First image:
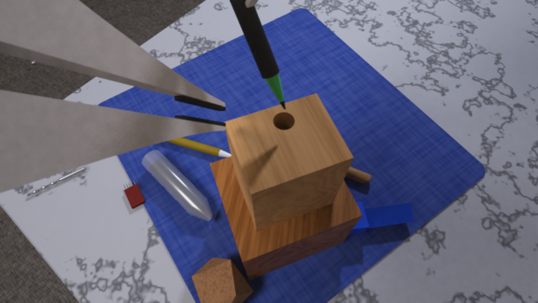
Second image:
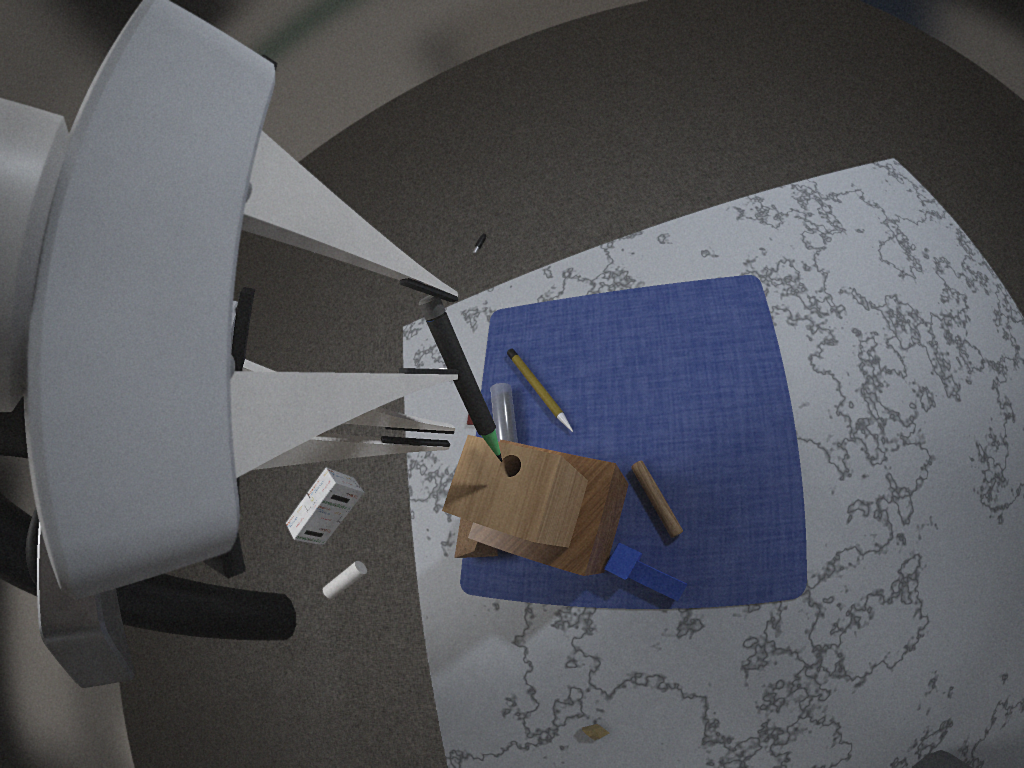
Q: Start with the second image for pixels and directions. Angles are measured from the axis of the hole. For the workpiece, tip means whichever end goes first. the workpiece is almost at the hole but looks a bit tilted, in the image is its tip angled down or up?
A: its tip is angled down.
